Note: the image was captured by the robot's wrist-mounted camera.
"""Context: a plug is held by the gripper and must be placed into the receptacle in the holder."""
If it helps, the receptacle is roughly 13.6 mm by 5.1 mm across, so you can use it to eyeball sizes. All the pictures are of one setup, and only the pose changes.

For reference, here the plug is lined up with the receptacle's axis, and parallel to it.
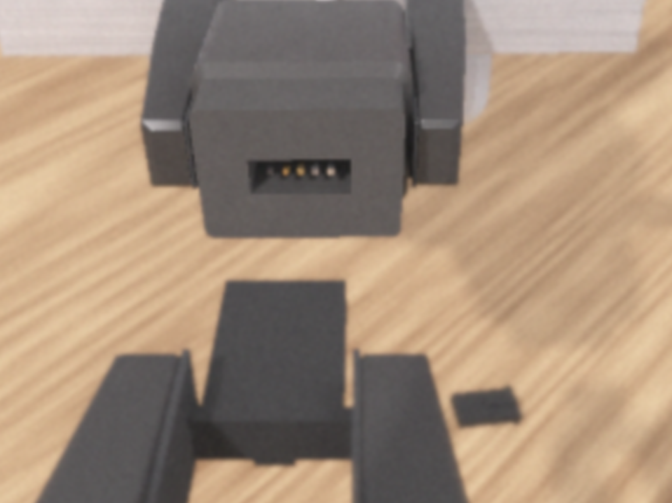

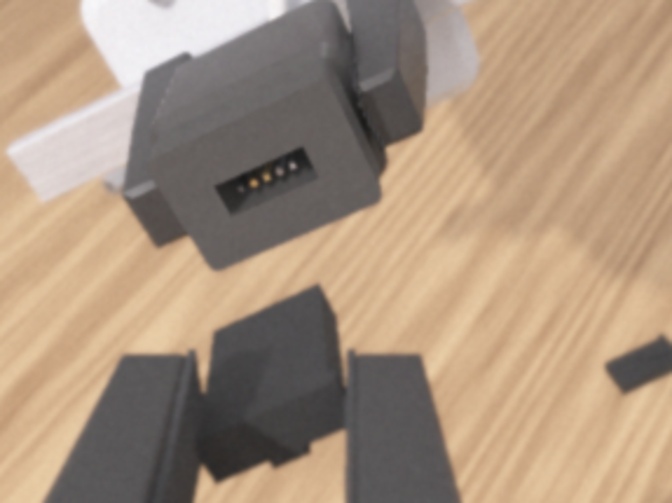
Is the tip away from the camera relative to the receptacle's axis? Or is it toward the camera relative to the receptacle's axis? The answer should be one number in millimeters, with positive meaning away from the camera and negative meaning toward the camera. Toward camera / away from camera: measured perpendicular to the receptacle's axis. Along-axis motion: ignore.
3.0

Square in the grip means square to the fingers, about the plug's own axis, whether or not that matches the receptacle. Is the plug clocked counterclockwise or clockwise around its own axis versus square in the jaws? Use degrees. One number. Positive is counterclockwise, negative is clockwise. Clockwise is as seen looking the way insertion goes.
24.4

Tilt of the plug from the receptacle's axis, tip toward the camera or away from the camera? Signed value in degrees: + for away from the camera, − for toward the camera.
6.6

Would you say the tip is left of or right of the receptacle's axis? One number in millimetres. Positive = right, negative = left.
2.8

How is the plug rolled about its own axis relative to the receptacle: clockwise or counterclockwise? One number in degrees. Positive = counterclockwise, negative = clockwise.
0.0

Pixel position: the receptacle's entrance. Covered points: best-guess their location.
(266, 182)

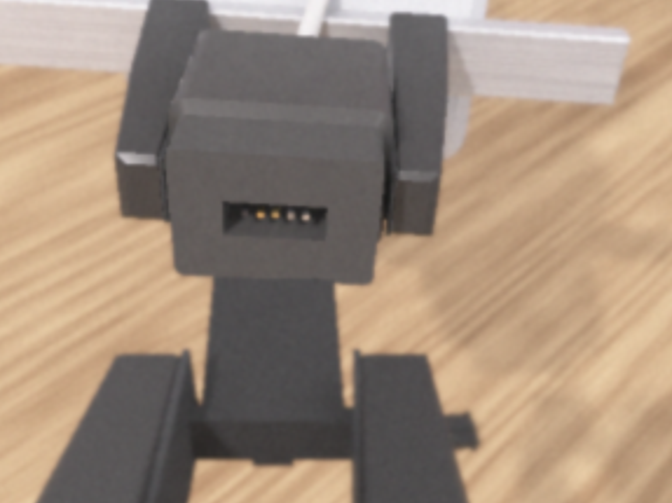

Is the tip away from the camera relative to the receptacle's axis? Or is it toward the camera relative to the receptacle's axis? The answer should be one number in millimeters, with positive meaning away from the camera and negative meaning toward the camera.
-4.1

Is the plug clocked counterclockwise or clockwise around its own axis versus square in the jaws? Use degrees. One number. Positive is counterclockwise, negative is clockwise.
-4.3

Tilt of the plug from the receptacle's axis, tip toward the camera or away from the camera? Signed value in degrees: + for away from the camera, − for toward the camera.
-0.1

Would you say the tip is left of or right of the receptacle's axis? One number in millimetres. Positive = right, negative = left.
1.0

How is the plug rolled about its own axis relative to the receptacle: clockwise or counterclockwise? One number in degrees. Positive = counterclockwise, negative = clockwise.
-0.1

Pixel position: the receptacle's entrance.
(274, 221)

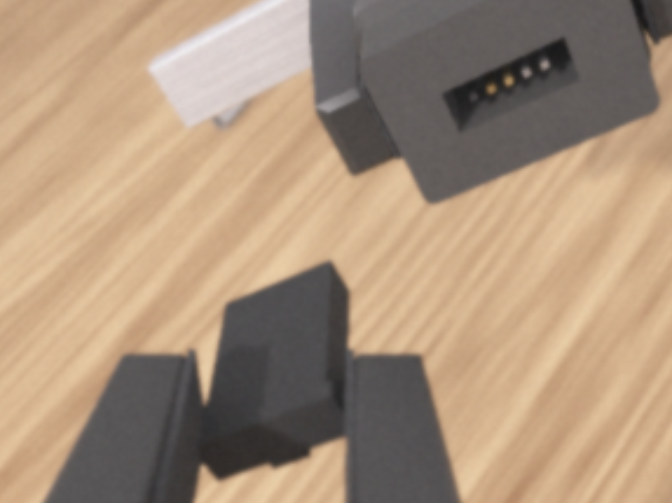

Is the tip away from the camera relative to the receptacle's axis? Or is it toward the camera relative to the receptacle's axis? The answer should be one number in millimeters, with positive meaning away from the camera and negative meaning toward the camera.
18.8

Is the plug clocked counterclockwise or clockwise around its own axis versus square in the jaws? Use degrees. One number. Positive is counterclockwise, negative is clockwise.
25.9

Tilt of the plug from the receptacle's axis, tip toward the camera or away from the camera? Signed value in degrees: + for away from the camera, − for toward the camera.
-0.8

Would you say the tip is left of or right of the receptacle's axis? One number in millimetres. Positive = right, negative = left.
-23.1

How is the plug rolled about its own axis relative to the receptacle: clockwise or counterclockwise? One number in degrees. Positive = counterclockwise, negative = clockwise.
-0.9

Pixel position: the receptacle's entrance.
(510, 86)

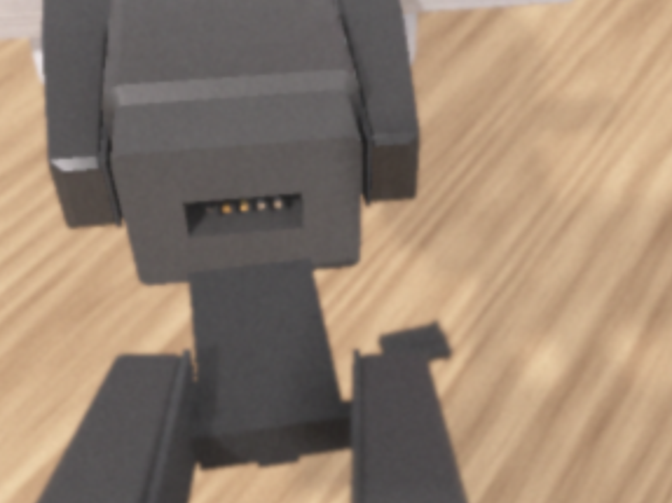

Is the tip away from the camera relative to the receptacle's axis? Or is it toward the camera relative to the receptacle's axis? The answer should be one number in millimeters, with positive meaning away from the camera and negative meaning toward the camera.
0.0

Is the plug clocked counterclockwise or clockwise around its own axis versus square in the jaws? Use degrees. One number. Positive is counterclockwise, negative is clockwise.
-0.5

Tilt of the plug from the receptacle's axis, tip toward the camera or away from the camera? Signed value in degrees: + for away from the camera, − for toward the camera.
-0.4

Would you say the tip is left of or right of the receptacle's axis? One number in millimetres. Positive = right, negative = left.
0.0

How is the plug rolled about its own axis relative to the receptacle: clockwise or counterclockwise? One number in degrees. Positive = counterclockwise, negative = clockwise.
0.1

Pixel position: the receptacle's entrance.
(244, 215)

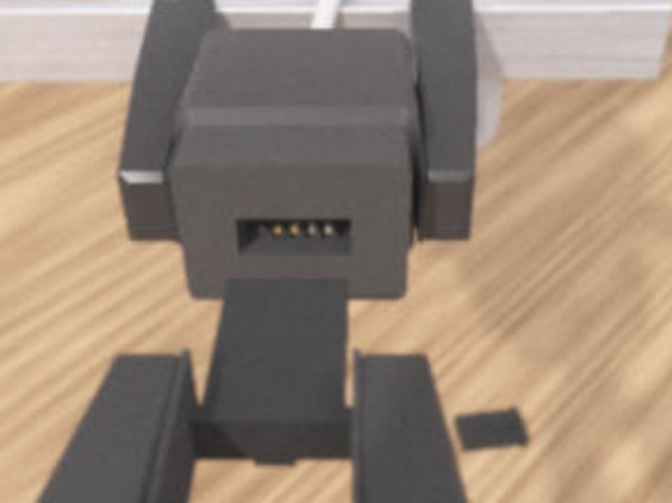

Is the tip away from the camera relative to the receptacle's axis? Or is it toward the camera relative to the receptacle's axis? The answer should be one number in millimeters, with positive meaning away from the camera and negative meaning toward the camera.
0.0

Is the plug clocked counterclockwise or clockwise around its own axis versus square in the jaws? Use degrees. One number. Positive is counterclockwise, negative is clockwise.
0.0

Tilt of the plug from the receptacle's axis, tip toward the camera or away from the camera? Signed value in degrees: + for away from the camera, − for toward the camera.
0.0

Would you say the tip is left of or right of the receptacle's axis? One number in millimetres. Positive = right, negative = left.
0.1

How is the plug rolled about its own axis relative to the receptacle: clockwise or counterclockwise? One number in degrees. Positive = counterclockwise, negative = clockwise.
0.0

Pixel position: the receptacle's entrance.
(294, 237)

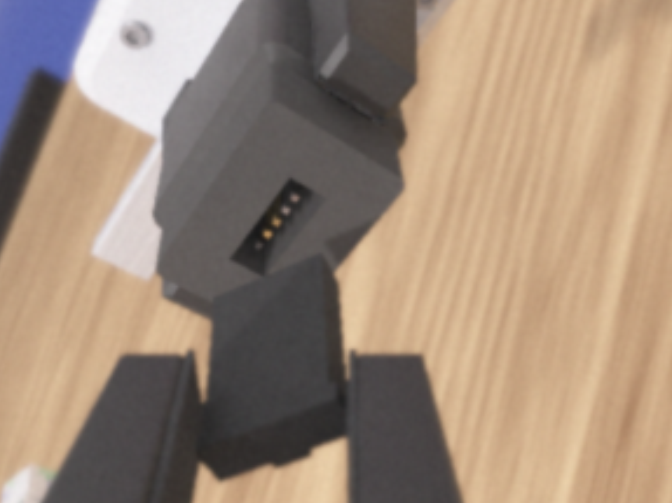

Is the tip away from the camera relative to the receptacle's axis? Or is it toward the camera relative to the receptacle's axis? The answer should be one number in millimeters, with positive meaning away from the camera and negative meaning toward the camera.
-0.1

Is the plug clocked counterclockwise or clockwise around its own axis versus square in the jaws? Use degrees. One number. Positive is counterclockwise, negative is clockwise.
24.3

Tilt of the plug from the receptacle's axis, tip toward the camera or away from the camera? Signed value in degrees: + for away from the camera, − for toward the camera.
-0.3

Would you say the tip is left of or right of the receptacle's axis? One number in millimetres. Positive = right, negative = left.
0.0

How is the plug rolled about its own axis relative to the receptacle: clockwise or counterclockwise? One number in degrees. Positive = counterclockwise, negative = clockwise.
-29.6

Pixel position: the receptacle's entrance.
(276, 229)

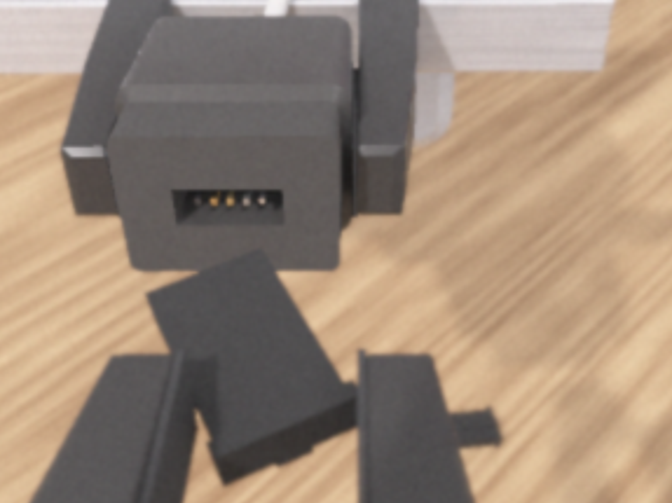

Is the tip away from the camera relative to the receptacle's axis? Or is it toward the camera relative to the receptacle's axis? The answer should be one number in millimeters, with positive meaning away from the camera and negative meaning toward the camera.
-1.7

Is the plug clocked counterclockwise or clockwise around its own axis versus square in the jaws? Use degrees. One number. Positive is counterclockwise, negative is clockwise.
3.6

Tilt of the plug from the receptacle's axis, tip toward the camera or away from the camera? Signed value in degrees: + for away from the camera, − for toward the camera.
-2.6

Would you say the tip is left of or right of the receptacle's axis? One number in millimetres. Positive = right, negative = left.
-0.5

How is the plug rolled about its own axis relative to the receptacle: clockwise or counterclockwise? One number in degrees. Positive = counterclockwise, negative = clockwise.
6.3

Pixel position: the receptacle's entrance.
(228, 207)
